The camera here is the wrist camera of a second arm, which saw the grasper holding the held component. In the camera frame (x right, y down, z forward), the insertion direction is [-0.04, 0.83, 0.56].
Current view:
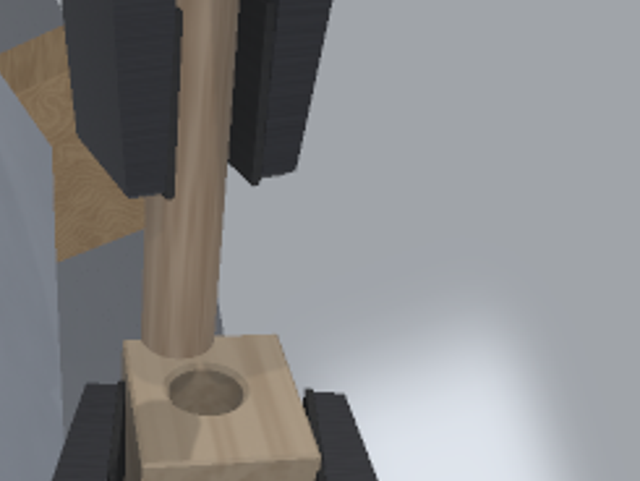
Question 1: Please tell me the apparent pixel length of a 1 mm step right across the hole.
6.9

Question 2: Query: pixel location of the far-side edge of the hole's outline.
[207, 365]

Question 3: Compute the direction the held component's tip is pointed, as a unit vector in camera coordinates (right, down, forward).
[-0.04, 0.83, 0.56]

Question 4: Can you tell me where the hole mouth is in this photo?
[206, 388]

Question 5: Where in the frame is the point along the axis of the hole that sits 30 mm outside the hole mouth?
[219, 203]

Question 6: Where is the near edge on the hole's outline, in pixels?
[205, 412]

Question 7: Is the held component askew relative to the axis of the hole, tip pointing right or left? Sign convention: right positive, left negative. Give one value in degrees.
0

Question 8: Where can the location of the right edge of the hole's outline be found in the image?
[244, 390]

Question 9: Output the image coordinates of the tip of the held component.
[177, 337]

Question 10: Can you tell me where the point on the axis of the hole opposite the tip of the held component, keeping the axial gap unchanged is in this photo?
[210, 331]

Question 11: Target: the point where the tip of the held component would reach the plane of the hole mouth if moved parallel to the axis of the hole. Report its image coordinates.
[174, 393]

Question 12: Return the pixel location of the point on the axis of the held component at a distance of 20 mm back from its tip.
[184, 208]
